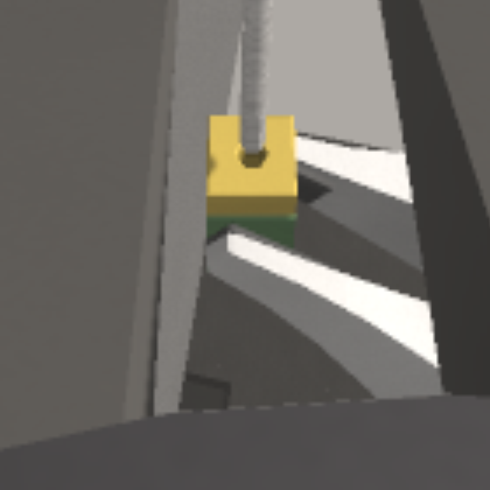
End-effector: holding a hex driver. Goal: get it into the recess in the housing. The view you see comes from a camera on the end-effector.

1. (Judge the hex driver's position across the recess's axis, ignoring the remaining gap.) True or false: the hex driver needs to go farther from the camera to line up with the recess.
True

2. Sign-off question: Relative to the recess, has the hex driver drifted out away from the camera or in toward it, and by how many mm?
In toward the camera, 2 mm
